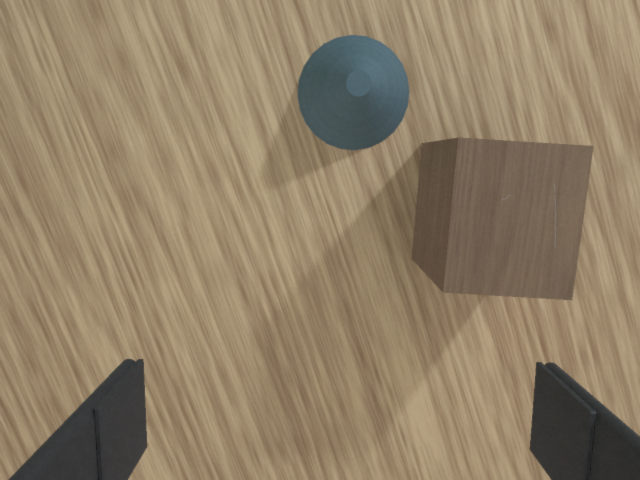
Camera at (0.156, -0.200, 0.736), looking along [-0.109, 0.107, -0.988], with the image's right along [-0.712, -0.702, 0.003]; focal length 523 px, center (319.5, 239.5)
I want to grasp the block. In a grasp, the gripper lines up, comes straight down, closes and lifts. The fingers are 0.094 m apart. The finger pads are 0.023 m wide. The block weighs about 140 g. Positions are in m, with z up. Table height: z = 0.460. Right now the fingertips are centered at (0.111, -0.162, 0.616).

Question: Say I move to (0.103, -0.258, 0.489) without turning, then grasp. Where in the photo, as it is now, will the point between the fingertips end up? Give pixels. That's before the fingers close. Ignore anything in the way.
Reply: (487, 150)

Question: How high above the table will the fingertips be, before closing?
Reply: 0.029 m

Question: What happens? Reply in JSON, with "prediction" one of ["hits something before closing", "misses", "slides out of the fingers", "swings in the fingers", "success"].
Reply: {"prediction": "success"}
